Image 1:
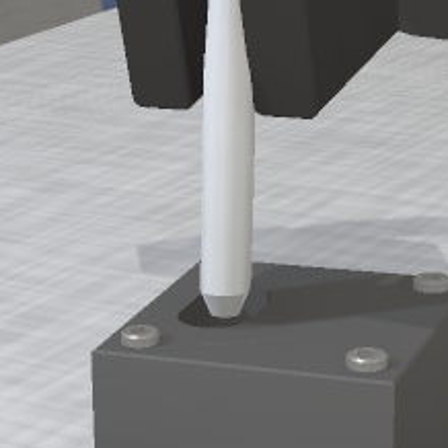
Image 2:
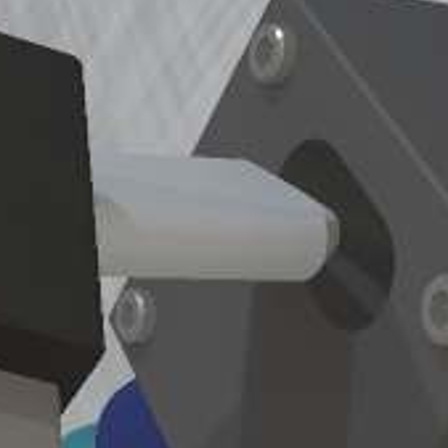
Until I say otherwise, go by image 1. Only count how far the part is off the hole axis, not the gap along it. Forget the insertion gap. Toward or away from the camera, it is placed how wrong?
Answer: Too much toward the camera
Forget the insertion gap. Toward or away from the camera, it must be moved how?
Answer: Away from the camera
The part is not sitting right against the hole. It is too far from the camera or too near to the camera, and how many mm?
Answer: Too near to the camera, by 3.2 mm.
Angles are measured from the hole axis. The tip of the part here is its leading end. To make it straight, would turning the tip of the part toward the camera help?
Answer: No
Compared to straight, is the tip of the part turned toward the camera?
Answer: Yes
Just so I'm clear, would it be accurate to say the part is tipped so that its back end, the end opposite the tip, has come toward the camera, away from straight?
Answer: No
